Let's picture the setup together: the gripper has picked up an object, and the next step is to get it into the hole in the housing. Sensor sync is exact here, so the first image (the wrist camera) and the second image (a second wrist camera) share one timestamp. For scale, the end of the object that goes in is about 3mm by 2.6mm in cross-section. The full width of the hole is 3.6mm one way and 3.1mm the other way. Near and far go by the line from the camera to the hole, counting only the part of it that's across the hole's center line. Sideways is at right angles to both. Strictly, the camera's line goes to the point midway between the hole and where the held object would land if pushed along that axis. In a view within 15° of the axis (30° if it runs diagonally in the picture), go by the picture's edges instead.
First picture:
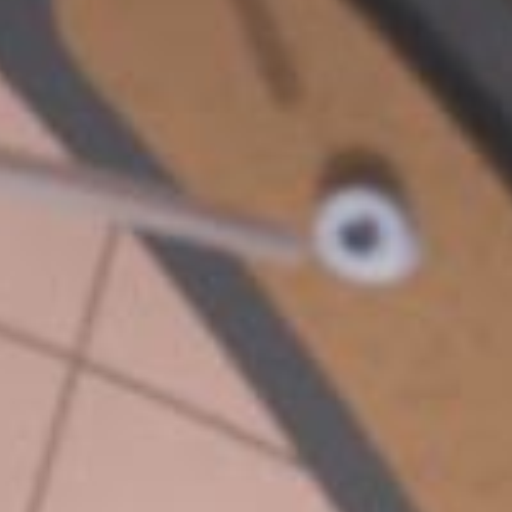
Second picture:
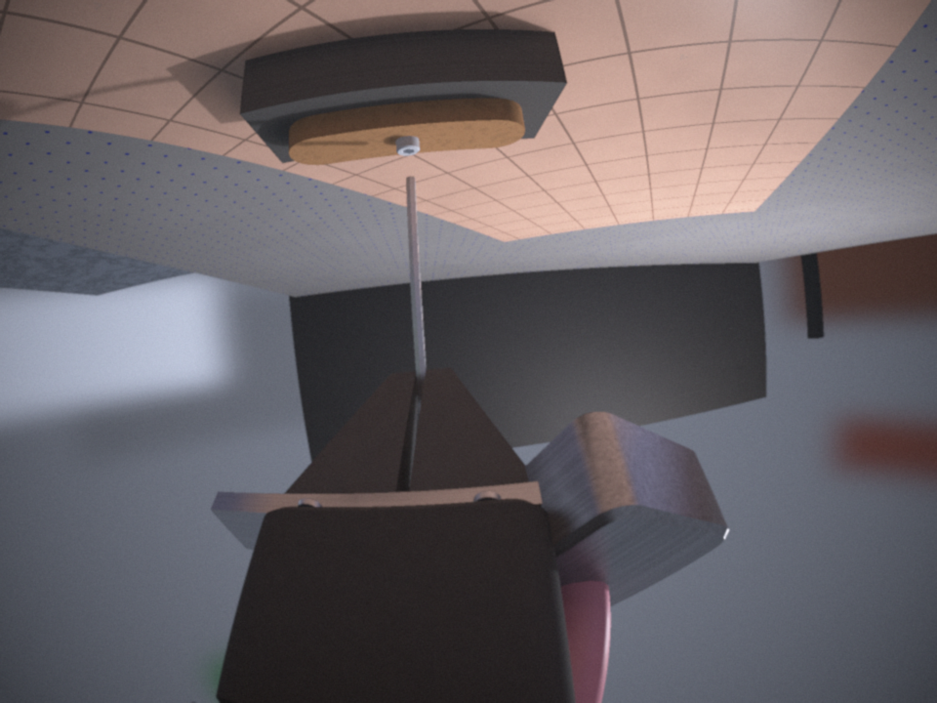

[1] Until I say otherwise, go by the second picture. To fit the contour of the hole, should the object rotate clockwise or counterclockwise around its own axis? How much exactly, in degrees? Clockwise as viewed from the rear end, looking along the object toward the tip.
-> Hard to tell from this view: probably between 13° clockwise and 18° counterclockwise. I'd look again from closer, or from another side.
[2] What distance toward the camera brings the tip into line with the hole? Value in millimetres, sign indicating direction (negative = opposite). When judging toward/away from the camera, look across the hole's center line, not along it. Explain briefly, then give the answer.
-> The second picture: tip at [410, 177], hole at [408, 151]
The first picture: tip at [289, 246], hole at [357, 232]
Let g be the gap along the axis, d the offset away from the second picture's camera, and s the offset to the right in the second picture
s ≈ 0.1 mm
In the second picture it looks 8.0 mm out along the axis: 0.91 g + 0.41 d = 8.0
In the first picture it looks 2.1 mm across the axis (down is positive): 0.74 d + 0.67 s = 2.1
Solving: g = 7.6 mm, d = 2.7 mm
Answer: 2.7
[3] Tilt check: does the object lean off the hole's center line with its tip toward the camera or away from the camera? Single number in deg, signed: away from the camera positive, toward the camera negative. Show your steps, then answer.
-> If it were straight, the object would be seen about 69° from end-on
It's seen about 67° from end-on
Its rear end leans 69 - 67 = 2° toward the camera, so its tip points away from the camera
Answer: 2
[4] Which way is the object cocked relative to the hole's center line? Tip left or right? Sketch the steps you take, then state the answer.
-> Tip at [410, 177]
50 mm back along its center line: [419, 345]
If it were straight, that would be at [426, 345]
The difference has a component of 7.2 px left
At about 3.53 px/mm, that's 7.2 / 3.53 = 2.0 mm
Its rear end leans asin(2.0 / 50) = 2° that way, so its tip points right
Answer: right
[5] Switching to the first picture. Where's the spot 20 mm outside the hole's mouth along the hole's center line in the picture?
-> [233, 206]
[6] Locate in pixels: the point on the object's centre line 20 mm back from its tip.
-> [144, 205]
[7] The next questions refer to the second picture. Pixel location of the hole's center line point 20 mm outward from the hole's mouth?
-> [413, 214]
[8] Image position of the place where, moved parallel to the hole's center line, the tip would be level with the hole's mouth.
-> [408, 155]
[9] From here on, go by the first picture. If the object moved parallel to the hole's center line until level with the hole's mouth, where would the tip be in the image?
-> [331, 253]
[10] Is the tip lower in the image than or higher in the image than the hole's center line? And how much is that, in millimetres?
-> 2.0 mm lower
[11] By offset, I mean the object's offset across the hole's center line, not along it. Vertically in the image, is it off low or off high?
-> Low
